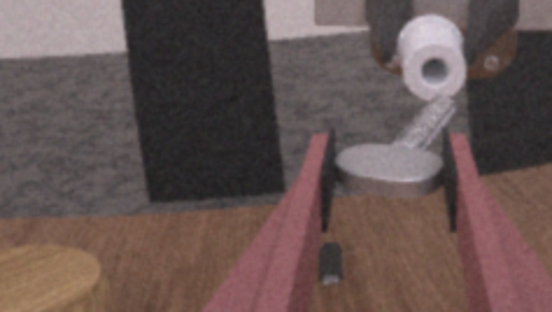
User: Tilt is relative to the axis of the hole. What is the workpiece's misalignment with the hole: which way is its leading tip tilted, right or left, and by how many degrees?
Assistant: Right, 19.8 degrees
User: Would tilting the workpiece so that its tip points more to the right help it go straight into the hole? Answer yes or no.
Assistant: no
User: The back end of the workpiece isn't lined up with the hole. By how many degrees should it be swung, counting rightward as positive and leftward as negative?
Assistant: +19.8°
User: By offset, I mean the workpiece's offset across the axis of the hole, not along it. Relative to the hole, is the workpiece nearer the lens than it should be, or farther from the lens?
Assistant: Farther
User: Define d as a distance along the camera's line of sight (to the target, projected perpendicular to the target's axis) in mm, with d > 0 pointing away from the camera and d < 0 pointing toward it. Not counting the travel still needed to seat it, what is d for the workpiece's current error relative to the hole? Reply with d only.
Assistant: 1.7
